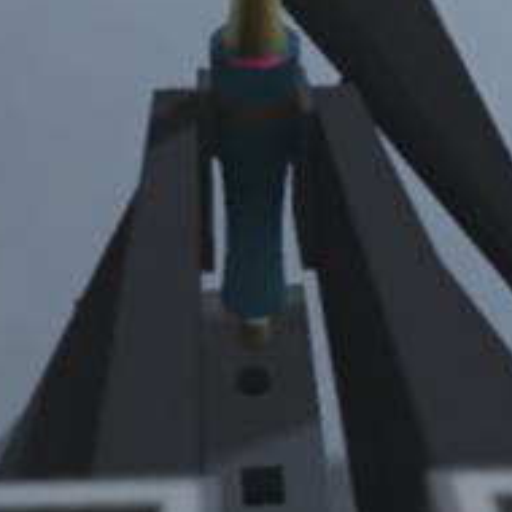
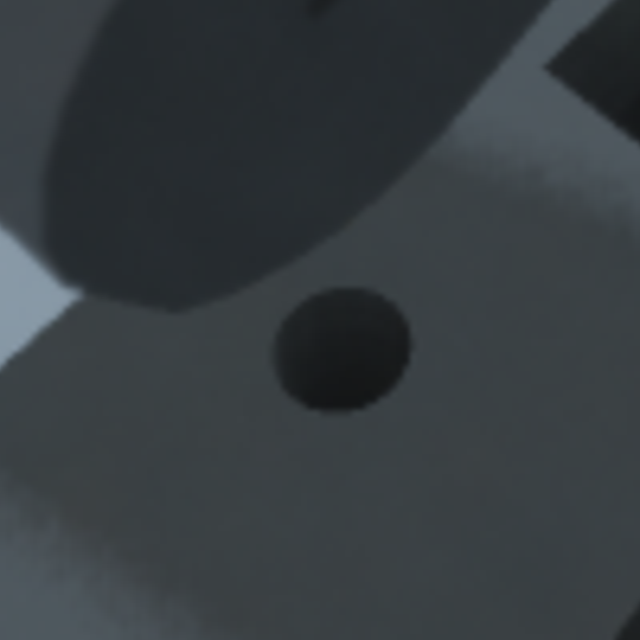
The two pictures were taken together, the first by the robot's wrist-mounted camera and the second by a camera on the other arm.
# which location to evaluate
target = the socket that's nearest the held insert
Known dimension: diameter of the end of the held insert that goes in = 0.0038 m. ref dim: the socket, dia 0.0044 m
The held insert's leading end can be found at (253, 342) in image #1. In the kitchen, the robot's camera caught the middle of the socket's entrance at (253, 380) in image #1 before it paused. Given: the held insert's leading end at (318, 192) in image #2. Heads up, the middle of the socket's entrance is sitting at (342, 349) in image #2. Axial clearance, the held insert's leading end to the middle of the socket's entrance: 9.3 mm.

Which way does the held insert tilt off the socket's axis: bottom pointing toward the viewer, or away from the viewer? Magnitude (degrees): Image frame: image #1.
14° toward
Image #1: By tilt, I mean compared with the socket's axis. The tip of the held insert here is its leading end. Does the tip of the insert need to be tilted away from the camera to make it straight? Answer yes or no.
yes
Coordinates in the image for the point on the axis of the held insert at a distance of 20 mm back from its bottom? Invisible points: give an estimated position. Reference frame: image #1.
(254, 207)
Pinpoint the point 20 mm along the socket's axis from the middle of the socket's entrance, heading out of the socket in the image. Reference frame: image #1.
(253, 289)
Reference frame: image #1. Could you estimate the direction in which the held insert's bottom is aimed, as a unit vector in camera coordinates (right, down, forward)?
[0.01, 0.79, 0.61]
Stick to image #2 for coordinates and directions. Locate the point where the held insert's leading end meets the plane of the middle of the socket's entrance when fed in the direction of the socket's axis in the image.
(345, 345)
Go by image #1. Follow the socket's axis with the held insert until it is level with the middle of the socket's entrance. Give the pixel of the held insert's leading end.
(253, 382)
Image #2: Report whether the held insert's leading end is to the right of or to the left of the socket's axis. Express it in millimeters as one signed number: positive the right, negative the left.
+0.1
